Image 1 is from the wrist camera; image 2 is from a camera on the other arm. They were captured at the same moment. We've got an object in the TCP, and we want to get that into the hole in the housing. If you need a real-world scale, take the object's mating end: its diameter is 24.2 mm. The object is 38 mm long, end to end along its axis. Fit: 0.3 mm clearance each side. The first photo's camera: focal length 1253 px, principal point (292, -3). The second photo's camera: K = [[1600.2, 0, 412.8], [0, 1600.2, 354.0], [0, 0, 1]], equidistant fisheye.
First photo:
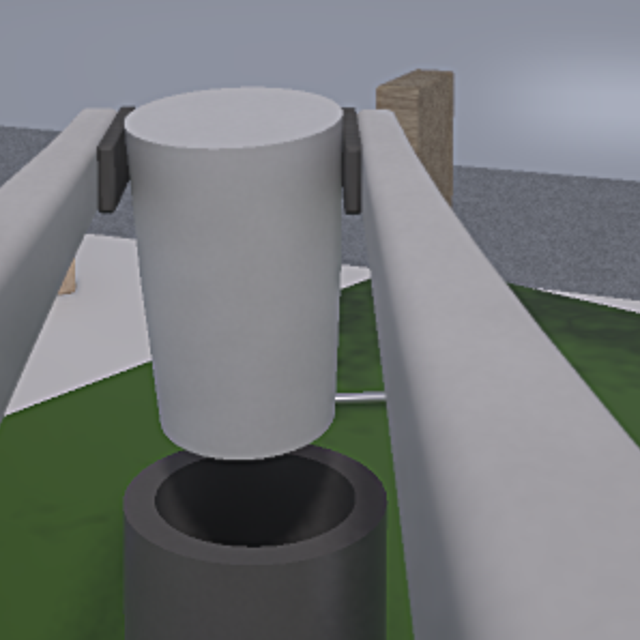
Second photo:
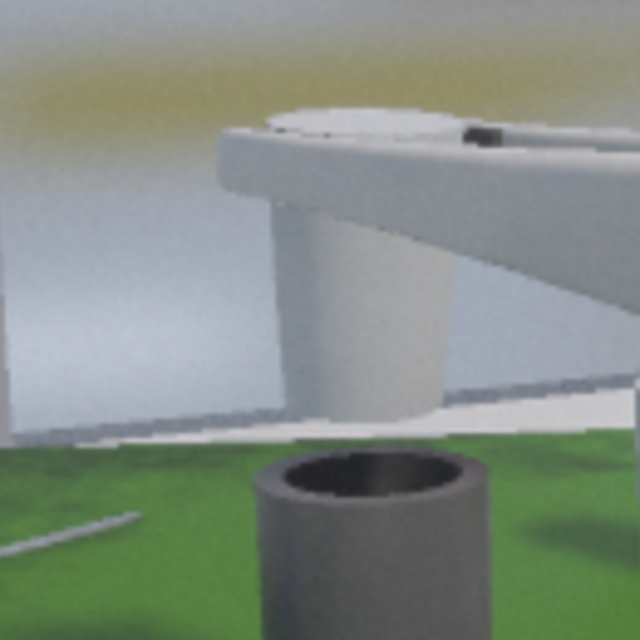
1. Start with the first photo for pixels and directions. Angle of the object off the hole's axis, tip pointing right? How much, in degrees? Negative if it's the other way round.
+2.6
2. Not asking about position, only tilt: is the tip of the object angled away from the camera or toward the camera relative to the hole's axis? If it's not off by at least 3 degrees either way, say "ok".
away
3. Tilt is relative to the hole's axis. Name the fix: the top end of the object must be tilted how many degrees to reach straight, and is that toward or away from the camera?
6.1 degrees away from the camera
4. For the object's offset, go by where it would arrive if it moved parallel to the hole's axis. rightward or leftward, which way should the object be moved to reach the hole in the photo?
rightward
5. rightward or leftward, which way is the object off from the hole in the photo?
leftward
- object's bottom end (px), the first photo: (247, 411)
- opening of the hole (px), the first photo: (255, 495)
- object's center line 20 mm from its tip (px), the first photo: (240, 258)
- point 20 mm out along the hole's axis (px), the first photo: (255, 337)
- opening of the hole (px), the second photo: (372, 473)
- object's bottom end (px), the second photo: (363, 399)
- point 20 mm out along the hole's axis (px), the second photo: (367, 329)
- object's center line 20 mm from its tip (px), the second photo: (364, 255)
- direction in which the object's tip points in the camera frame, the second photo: [-0.02, 0.96, 0.28]
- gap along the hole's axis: 11 mm
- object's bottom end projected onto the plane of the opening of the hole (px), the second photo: (365, 474)
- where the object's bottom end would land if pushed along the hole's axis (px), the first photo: (247, 494)
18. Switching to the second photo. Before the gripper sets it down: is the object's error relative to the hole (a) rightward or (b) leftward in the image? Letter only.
b
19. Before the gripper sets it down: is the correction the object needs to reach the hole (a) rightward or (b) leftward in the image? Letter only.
a
